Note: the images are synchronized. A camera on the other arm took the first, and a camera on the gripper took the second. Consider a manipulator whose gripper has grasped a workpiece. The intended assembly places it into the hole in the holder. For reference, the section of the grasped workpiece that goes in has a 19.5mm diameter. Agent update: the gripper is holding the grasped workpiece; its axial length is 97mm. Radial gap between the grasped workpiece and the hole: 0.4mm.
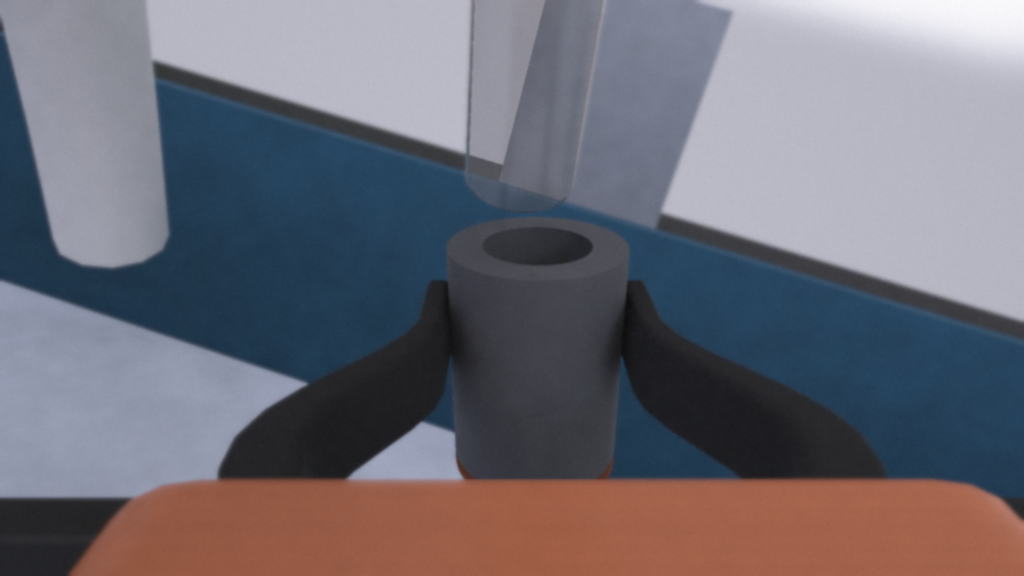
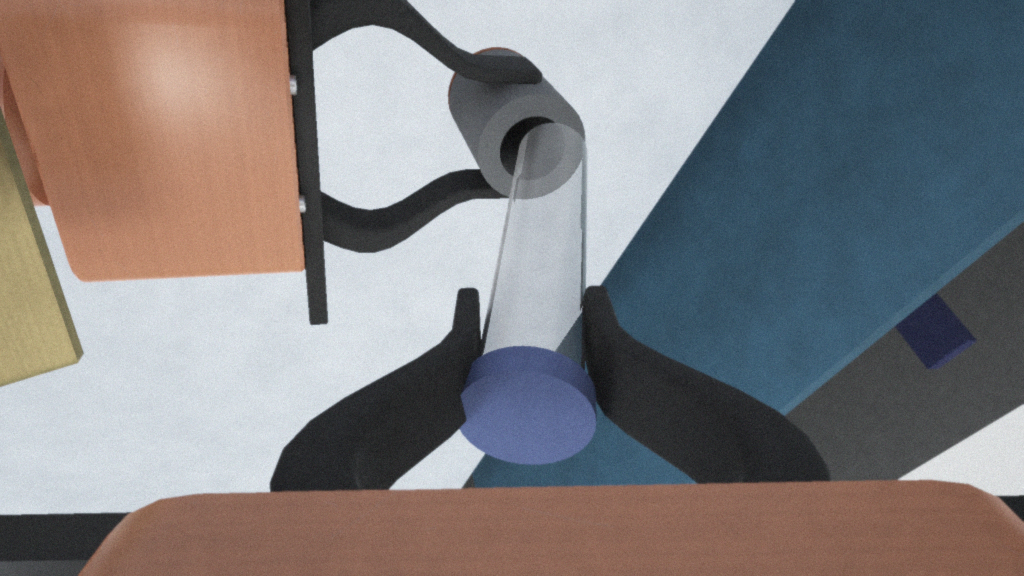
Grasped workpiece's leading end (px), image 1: (519, 182)
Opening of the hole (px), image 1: (537, 244)
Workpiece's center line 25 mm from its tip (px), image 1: (533, 47)
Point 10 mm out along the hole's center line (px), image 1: (538, 191)
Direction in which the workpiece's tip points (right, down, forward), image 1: [-0.08, 0.71, 0.70]
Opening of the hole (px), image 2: (532, 149)
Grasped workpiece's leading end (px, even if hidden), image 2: (553, 154)
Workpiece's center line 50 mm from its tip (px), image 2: (542, 256)
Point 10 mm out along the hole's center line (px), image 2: (542, 163)
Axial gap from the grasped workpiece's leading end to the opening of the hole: 11.2 mm
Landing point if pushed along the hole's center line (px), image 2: (541, 138)
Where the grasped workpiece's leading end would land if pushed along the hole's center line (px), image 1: (518, 240)
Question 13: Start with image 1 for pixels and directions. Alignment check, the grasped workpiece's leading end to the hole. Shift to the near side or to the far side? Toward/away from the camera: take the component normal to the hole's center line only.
Near side
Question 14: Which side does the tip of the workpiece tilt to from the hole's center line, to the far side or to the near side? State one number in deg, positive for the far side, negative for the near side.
20.5
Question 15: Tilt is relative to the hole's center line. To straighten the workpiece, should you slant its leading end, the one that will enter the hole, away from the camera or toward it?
toward
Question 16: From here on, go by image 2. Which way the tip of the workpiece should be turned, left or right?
It should be turned to the left.
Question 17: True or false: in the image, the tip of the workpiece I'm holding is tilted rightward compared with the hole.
True
